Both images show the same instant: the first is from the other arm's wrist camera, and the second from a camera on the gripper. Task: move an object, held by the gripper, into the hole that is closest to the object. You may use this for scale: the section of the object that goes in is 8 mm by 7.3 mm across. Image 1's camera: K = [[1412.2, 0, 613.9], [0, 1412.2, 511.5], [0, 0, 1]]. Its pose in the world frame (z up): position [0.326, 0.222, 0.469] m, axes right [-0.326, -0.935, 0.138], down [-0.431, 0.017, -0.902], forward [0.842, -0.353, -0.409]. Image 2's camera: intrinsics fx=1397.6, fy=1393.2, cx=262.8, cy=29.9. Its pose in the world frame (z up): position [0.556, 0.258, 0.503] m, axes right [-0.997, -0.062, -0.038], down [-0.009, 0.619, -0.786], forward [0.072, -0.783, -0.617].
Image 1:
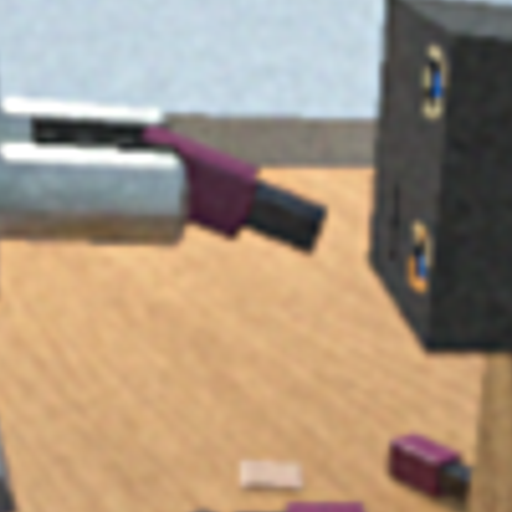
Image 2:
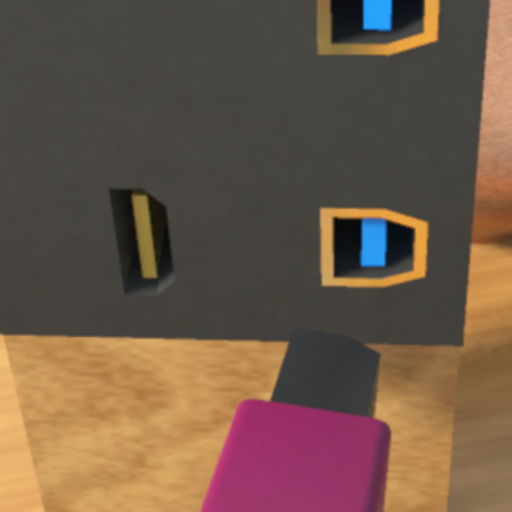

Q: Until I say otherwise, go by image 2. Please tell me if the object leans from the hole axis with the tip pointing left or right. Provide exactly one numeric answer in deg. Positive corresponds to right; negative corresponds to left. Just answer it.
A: 7

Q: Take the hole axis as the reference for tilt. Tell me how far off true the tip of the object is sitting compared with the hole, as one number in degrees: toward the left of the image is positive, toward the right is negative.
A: -7°

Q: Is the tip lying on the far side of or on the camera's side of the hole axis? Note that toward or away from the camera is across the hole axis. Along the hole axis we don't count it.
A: Camera's side

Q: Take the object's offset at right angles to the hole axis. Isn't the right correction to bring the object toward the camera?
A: No

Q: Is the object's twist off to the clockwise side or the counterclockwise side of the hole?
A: clockwise

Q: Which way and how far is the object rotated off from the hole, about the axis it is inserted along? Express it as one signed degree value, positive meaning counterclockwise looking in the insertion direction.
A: -3°

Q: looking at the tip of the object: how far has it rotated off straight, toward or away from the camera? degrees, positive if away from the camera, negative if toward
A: +18°

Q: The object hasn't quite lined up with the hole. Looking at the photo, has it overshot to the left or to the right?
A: It has overshot to the left.

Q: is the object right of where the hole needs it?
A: no
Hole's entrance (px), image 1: (420, 258)
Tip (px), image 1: (319, 233)
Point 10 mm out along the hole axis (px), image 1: (360, 256)
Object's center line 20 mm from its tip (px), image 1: (200, 185)
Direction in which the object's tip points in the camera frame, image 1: [0.88, 0.32, 0.36]
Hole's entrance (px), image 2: (373, 248)
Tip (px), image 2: (334, 373)
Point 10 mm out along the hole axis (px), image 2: (373, 333)
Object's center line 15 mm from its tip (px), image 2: (304, 489)
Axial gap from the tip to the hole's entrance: 16.5 mm
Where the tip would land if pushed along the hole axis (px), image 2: (338, 229)
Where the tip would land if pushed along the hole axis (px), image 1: (417, 238)

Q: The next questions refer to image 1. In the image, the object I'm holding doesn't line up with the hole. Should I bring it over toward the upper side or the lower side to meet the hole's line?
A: lower

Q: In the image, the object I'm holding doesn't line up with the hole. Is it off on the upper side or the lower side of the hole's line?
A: upper
